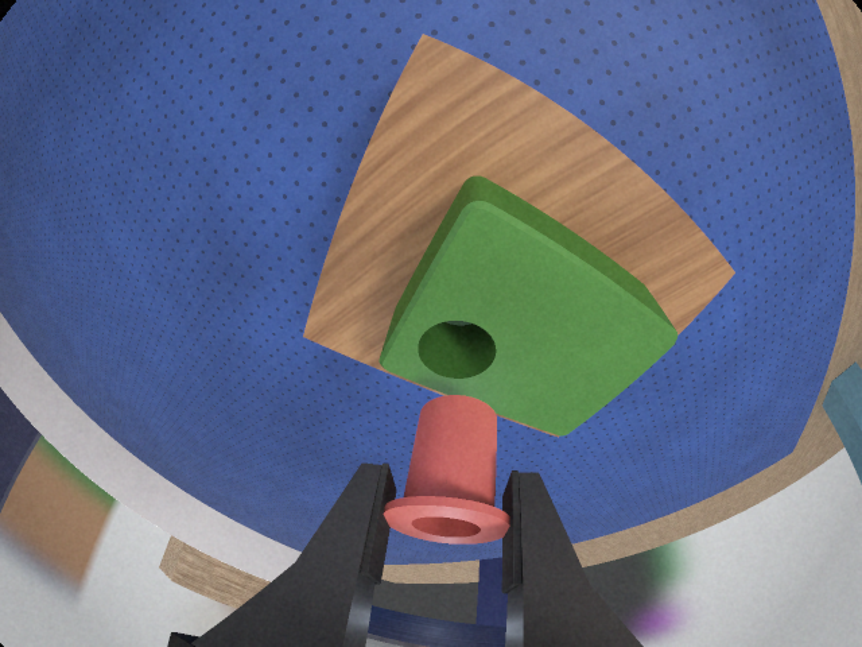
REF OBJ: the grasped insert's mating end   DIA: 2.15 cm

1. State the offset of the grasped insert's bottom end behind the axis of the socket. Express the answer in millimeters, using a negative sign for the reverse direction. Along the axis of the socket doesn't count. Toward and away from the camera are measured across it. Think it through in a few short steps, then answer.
Leading end at (458, 419), socket at (456, 351)
Gap along the axis ≈ 13.5 mm
Pushed straight in, it lands at (460, 384)
Its miss has a component of 31.8 px away from the viewer
Scale that way ≈ 2.41 px/mm
Offset = 31.8 / 2.41 = 13.2 mm
Answer: 13.2
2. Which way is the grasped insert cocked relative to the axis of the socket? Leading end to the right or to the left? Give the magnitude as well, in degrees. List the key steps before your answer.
Leading end at (458, 419)
30 mm back along its center line: (446, 522)
If it were straight, that would be at (451, 523)
The difference has a component of 4.9 px to the left
At about 4.41 px/mm, that's 4.9 / 4.41 = 1.1 mm
Its rear end leans asin(1.1 / 30) = 2° that way, so its leading end points to the right
Answer: 2 degrees right
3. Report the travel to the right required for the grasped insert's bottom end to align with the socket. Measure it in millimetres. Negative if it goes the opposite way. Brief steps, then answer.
Leading end at (458, 419), socket at (456, 351)
Gap along the axis ≈ 13.5 mm
Pushed straight in, it lands at (460, 384)
Its miss has a component of 5.3 px to the right
Scale that way ≈ 3.44 px/mm
Offset = 5.3 / 3.44 = 1.5 mm
Answer: -1.5
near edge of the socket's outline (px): (458, 320)
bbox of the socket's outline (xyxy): [417, 320, 495, 378]
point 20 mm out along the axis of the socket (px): (452, 409)
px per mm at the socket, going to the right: 3.6
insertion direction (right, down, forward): [0.09, -0.63, 0.77]
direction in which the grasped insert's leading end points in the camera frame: [0.13, -0.63, 0.77]
